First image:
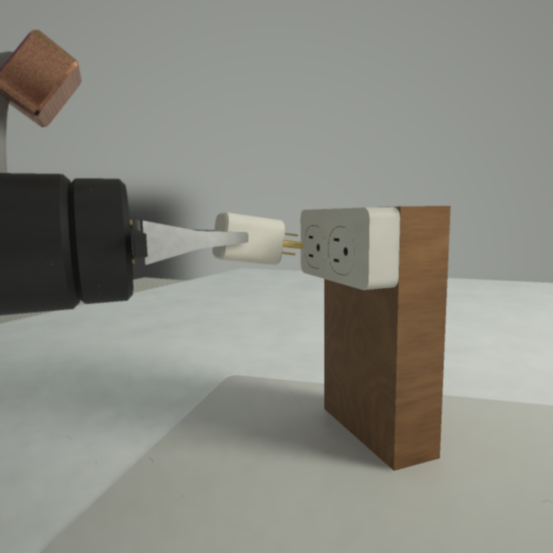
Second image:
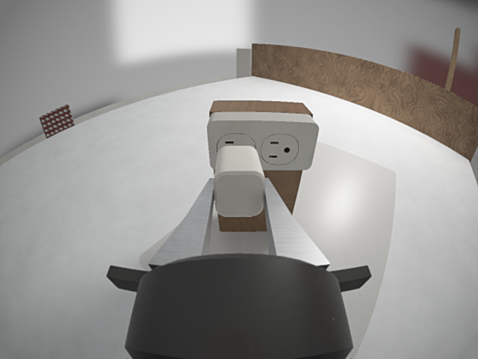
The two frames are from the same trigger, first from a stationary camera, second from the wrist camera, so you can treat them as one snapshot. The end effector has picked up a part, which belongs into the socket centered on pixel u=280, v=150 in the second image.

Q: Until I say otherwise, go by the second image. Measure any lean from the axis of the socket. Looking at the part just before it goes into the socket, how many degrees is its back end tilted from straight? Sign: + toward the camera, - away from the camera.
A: +8.2°
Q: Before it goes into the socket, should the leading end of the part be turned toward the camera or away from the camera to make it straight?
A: toward
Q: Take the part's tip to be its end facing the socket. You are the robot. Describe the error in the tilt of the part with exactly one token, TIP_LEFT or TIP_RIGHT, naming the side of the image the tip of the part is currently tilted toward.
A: TIP_LEFT
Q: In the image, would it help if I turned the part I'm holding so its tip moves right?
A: Yes
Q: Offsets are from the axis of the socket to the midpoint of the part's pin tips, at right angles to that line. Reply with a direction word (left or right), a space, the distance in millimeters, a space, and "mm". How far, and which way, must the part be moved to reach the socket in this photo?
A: right 33.8 mm
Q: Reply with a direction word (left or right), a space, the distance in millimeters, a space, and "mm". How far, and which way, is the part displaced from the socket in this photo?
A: left 33.8 mm
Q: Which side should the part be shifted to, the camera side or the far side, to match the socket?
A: The far side, 8.3 mm.
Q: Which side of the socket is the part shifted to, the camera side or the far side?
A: The camera side, 8.3 mm.
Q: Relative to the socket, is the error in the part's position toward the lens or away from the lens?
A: Toward the lens
